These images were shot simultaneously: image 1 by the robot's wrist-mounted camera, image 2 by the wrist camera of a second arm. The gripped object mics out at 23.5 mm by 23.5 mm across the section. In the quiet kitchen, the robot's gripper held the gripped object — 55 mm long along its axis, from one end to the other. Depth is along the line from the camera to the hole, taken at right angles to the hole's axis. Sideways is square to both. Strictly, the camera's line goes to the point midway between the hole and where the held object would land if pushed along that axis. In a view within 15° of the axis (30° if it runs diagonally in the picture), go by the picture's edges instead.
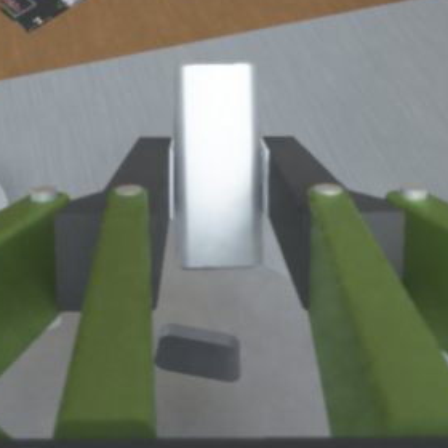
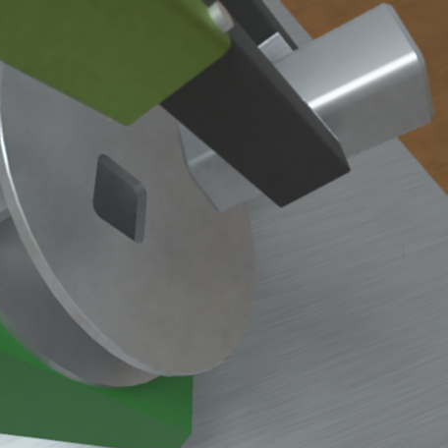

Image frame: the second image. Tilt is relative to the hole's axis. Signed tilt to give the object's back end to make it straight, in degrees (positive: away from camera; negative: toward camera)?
-15.5°
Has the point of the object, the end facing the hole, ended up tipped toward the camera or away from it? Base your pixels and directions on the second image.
Toward the camera
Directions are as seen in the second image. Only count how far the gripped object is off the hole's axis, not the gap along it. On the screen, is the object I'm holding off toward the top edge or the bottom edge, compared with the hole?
bottom
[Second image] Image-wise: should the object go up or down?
Up
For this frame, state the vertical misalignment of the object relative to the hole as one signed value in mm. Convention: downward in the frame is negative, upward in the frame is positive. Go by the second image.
-0.7 mm
